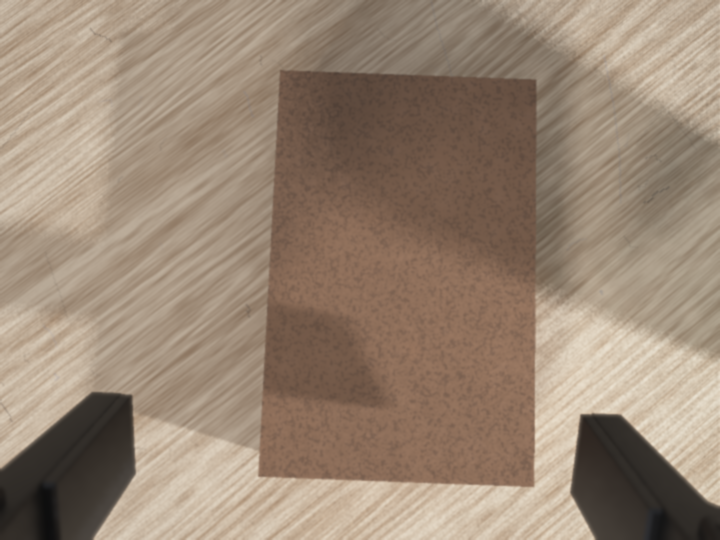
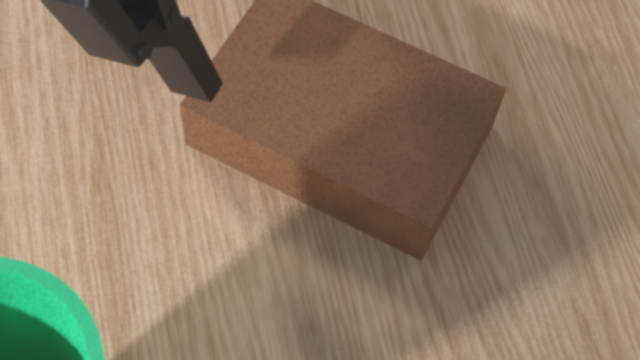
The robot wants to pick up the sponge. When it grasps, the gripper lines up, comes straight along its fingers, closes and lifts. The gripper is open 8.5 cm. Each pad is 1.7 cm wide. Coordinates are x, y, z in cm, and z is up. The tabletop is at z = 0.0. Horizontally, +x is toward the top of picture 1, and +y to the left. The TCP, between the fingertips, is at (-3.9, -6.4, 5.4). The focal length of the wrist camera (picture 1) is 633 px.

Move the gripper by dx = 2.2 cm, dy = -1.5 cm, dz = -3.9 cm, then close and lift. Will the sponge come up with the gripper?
Yes

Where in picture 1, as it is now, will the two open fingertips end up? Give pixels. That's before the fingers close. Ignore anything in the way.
(249, 324) and (576, 338)

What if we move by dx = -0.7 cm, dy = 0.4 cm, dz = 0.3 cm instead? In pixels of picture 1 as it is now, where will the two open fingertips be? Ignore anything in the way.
(107, 474) and (561, 493)
